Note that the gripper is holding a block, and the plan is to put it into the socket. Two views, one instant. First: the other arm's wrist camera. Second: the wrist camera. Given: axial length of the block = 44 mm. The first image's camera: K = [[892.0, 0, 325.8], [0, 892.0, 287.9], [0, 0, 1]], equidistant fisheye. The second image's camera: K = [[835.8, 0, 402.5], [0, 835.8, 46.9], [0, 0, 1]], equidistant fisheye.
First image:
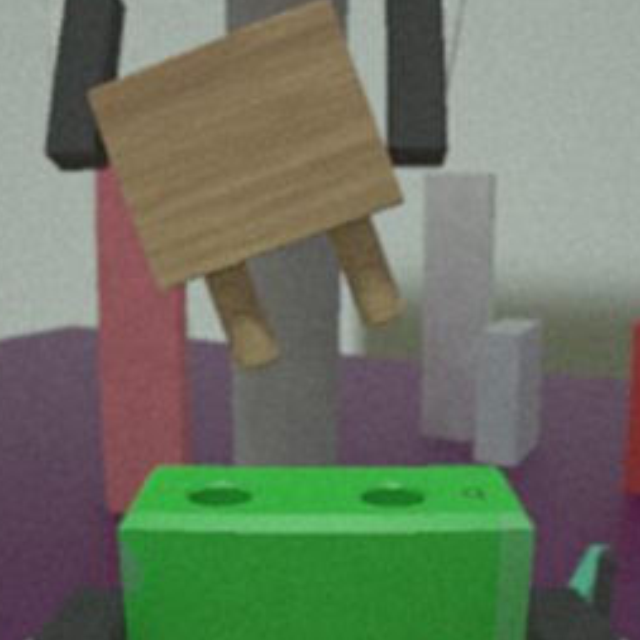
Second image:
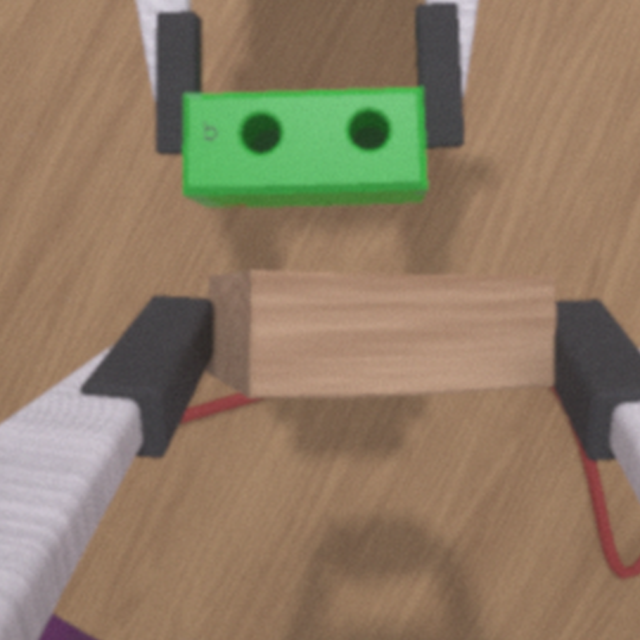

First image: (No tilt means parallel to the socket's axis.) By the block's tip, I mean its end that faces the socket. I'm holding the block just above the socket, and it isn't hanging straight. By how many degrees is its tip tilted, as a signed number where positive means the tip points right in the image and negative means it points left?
20°
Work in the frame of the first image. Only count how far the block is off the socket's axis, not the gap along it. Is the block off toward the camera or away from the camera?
away from the camera
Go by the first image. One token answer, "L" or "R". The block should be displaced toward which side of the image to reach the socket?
L
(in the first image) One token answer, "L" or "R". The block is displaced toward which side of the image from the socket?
R
